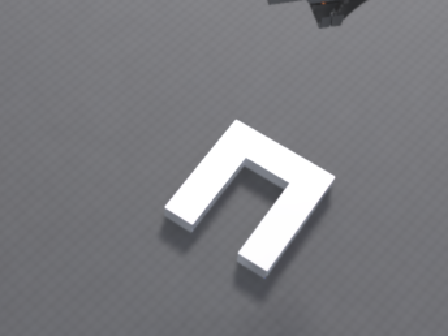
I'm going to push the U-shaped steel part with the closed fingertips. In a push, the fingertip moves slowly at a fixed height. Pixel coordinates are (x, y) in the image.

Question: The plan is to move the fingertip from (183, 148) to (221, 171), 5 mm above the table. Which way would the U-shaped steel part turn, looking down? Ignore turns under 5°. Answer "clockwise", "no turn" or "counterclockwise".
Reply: no turn
